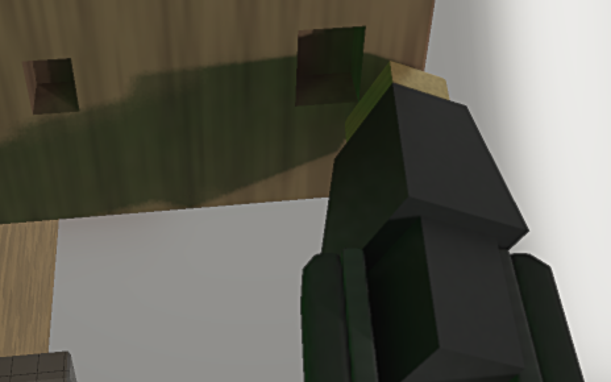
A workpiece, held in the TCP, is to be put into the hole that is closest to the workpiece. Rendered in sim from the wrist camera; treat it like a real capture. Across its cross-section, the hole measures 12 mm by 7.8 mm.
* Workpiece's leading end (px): [393, 98]
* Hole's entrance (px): [329, 67]
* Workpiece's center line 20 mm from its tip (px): [412, 243]
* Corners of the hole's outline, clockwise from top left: [298, 30], [366, 25], [358, 101], [295, 106]
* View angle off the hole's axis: 44°
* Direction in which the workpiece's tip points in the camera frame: [0.02, -0.65, 0.76]
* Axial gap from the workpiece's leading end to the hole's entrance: 1.8 mm
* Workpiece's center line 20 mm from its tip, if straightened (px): [437, 235]
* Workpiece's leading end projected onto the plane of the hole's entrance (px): [390, 88]

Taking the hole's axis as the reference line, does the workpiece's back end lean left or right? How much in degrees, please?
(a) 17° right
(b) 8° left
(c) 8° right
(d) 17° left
b

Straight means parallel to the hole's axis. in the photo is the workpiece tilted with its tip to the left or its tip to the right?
right

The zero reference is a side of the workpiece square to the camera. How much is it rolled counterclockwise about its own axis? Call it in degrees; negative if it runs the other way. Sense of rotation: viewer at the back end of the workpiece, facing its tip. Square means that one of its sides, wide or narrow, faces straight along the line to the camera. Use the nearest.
-34

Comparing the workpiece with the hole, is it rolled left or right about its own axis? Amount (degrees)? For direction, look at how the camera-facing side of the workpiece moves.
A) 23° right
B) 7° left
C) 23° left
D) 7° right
A

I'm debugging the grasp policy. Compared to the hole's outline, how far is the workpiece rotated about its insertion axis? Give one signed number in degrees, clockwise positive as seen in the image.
23°

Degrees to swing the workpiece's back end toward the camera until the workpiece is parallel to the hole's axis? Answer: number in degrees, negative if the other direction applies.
1

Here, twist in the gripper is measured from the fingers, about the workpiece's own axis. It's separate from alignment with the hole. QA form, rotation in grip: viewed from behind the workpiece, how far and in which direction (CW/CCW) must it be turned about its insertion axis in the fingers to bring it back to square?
23° CCW

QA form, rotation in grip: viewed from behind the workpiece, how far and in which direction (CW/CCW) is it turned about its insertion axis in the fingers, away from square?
23° CW

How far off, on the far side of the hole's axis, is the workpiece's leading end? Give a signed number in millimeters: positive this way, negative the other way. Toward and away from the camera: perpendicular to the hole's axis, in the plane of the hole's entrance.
6.0

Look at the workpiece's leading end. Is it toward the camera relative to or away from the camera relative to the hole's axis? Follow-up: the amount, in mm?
6.0 mm away
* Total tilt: 8°
